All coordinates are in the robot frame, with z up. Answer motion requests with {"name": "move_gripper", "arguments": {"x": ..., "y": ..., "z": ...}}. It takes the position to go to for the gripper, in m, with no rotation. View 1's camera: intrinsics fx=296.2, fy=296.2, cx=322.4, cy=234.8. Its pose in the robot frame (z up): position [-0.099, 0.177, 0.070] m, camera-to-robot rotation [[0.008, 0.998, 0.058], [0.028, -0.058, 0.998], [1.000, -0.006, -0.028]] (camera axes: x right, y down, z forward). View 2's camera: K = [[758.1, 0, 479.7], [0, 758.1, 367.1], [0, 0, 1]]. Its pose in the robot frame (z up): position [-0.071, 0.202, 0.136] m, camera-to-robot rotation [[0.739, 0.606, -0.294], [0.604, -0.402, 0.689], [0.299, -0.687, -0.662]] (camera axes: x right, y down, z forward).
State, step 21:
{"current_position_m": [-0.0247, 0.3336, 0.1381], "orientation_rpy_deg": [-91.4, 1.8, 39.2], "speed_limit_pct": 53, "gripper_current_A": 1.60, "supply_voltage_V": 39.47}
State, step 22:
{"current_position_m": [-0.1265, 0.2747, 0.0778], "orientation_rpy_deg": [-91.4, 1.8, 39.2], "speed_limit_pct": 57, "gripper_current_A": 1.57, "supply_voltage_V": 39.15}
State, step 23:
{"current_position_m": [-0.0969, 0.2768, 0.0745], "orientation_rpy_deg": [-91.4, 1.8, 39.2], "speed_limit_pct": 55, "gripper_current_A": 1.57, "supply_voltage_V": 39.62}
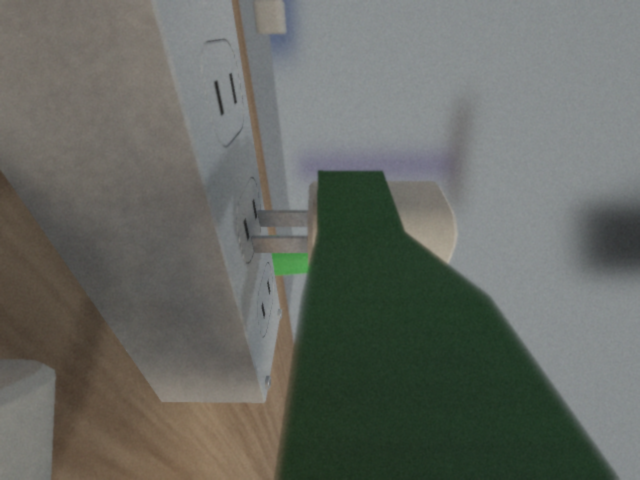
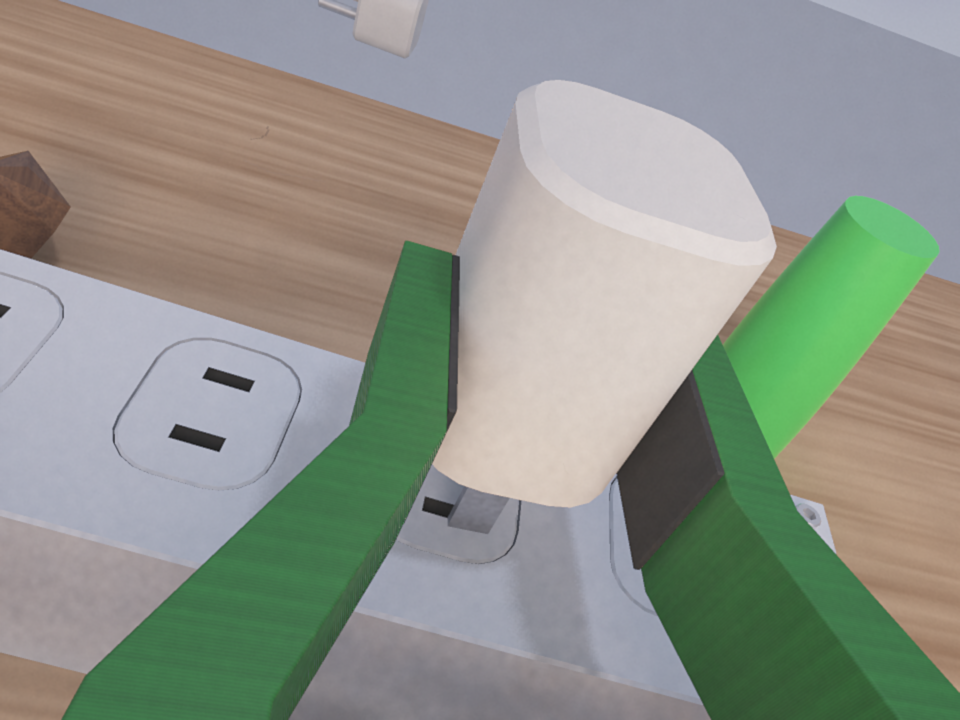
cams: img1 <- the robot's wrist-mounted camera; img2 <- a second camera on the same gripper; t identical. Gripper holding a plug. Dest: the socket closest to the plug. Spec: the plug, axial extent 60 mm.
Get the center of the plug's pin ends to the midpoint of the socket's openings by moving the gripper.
{"name": "move_gripper", "arguments": {"x": -0.1008, "y": 0.2787, "z": 0.0724}}
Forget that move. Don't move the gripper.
{"name": "move_gripper", "arguments": {"x": -0.0969, "y": 0.2768, "z": 0.0745}}
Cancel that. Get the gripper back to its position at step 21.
{"name": "move_gripper", "arguments": {"x": -0.0247, "y": 0.3336, "z": 0.1381}}
